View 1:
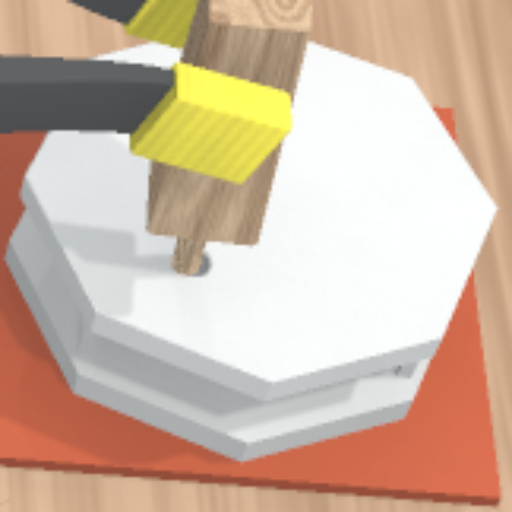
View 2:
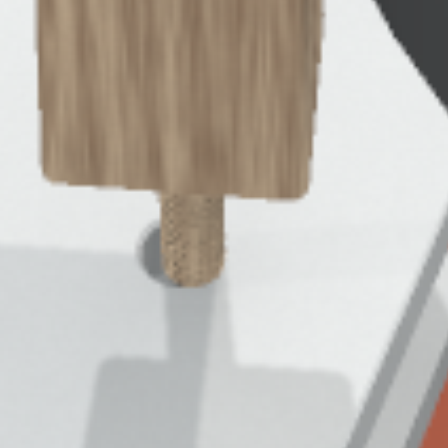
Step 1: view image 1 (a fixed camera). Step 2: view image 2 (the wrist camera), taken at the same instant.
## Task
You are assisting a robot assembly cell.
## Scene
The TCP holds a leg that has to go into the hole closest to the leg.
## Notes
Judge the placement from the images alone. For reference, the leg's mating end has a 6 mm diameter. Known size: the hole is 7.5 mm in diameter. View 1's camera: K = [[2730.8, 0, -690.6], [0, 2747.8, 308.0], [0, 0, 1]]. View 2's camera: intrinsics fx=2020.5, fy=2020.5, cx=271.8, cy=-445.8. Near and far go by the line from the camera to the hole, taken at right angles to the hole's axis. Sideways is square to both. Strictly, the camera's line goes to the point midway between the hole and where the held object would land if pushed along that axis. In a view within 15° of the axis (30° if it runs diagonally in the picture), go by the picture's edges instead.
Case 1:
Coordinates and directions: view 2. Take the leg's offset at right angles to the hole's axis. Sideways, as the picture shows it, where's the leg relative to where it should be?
Too far right
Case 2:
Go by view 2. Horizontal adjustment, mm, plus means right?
-1.2 mm
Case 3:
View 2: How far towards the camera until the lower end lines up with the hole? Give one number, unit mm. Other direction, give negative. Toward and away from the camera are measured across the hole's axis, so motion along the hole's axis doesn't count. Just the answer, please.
-1.7
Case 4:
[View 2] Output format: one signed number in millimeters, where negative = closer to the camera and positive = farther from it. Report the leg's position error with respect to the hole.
-1.7
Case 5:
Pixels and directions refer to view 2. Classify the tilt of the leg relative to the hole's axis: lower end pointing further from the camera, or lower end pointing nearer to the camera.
further
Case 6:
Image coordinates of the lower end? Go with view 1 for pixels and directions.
(185, 265)
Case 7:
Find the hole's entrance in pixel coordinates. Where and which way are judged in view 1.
(192, 261)
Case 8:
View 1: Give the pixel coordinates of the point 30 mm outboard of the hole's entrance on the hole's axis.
(220, 174)
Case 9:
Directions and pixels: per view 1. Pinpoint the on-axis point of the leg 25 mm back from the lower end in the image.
(204, 193)
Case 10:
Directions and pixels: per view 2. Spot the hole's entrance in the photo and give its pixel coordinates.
(180, 249)
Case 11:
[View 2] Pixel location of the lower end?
(193, 262)
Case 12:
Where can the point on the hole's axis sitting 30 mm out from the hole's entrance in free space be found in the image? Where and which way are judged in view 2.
(171, 18)
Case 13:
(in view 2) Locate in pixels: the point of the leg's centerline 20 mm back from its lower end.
(189, 117)
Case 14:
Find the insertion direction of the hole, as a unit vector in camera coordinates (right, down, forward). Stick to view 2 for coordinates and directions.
[0.00, 0.85, 0.53]
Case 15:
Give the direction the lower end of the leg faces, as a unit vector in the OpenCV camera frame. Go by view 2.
[0.00, 0.83, 0.56]
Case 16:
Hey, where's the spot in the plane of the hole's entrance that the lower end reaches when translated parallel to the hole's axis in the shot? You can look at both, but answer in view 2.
(193, 263)
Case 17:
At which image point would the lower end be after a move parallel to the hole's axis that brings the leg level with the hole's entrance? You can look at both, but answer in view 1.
(184, 265)
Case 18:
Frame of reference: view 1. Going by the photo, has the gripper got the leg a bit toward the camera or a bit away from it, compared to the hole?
A bit toward the camera, 1.7 mm.
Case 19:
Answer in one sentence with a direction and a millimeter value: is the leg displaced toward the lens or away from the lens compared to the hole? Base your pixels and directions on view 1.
It is displaced 1.7 mm toward the lens.
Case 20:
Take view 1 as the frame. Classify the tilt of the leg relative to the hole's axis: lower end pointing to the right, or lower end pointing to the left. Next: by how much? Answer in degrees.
1° right
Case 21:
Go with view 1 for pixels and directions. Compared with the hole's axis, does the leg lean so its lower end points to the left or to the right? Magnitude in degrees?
1° right
